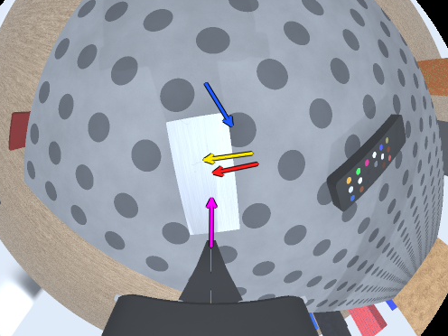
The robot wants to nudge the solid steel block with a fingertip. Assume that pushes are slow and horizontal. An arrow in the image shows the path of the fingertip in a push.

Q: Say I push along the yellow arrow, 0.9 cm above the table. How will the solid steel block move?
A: It slides, and turns counterclockwise by about 20° (seen from above).
